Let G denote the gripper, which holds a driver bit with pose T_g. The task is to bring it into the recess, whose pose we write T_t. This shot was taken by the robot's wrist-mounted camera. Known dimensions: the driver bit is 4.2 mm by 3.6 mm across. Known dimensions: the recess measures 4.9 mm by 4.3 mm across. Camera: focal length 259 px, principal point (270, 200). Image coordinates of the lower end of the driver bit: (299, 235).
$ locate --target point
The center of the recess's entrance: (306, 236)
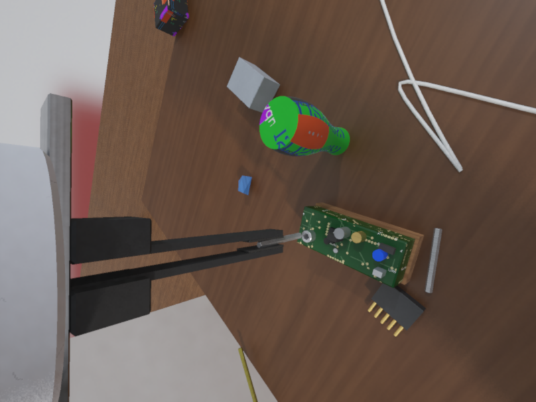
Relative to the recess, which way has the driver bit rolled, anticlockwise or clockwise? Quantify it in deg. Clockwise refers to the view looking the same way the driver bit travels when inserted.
Can't tell exactly from this view: probably between 22° clockwise and 27° anticlockwise. A closer look or another angle would help.
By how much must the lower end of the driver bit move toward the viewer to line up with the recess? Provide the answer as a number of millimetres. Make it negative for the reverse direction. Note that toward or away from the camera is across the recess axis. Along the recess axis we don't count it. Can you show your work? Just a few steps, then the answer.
Tip at (299, 235), recess at (306, 236)
Gap along the axis ≈ 1.9 mm
Pushed straight in, it lands at (301, 235)
Its miss has a component of 4.4 px away from the viewer
Scale that way ≈ 1.15 px/mm
Offset = 4.4 / 1.15 = 3.8 mm
Final answer: 3.8
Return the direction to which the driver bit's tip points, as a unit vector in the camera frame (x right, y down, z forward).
[0.70, -0.05, 0.72]
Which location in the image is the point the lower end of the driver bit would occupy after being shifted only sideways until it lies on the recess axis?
(304, 236)
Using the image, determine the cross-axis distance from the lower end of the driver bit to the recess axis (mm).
4.1
